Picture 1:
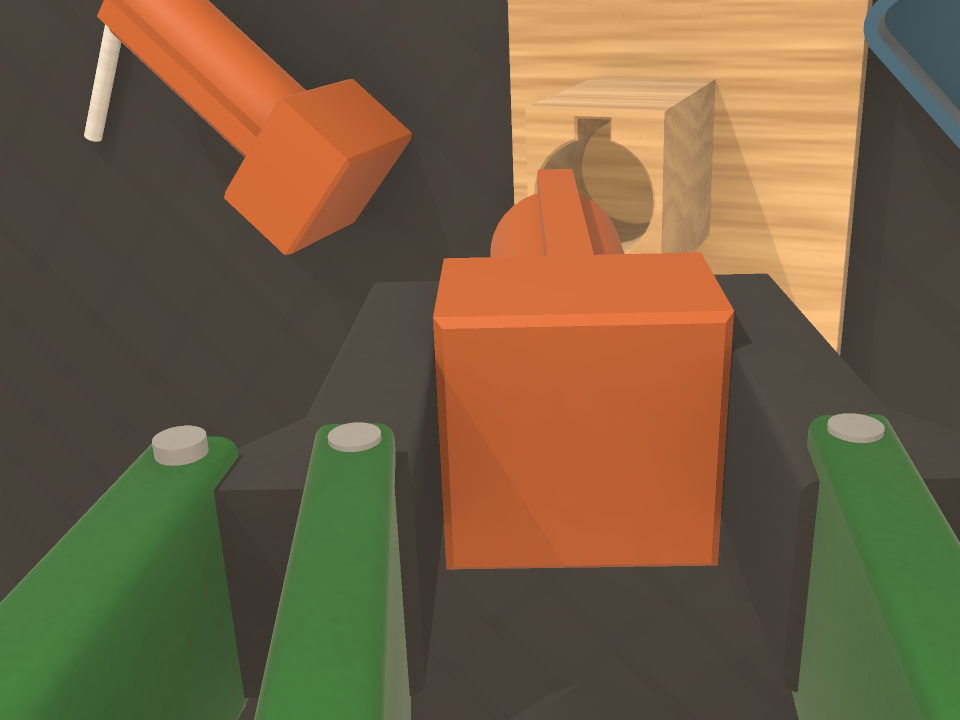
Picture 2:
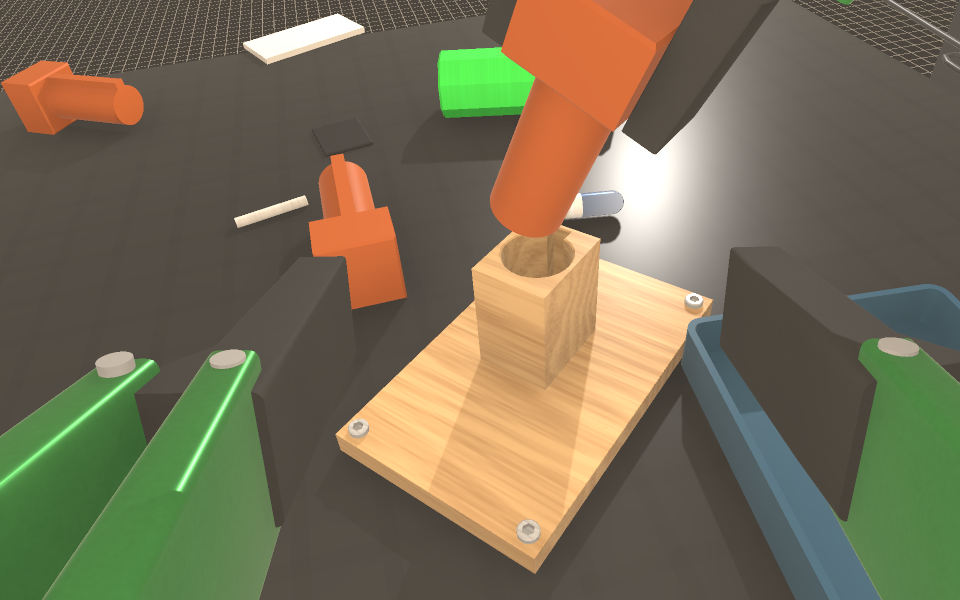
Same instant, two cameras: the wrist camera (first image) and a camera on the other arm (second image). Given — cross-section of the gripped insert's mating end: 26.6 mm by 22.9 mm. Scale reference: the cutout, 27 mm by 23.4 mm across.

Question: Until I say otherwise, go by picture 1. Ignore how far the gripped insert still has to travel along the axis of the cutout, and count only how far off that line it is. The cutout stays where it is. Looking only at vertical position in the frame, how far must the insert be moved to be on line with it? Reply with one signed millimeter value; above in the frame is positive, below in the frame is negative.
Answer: +5 mm
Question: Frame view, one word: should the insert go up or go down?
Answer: up
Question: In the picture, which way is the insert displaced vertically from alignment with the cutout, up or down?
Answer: Down
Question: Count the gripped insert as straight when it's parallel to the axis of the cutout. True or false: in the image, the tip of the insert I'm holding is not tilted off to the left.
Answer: False
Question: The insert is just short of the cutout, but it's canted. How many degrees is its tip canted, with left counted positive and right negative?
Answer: +23°
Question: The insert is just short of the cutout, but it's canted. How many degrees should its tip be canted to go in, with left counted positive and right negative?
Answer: -23°
